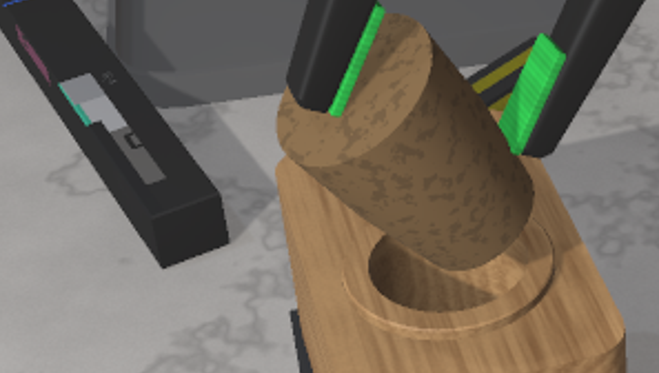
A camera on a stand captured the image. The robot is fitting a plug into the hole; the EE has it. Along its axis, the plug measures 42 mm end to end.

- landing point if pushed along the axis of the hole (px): (482, 269)
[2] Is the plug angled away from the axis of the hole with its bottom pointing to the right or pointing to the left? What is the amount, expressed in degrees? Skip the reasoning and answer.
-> right, 28°
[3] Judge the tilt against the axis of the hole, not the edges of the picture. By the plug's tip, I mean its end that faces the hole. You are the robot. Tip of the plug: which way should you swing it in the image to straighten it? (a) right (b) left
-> b
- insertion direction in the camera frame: [0.05, 0.81, 0.58]
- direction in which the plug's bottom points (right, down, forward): [0.49, 0.55, 0.68]
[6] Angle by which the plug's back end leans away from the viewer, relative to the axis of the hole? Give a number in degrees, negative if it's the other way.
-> -12
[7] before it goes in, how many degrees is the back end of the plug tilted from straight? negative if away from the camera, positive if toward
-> +12°
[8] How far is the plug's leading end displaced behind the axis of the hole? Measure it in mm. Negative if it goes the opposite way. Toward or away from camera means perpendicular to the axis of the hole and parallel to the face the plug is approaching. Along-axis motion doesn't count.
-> -4
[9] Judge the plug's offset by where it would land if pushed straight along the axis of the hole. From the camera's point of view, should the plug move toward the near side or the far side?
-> Toward the far side.
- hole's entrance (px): (448, 259)
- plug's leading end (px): (477, 214)
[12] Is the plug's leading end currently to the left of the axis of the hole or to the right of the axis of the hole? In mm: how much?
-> right, 6 mm
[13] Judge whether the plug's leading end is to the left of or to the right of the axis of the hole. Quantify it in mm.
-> right, 6 mm
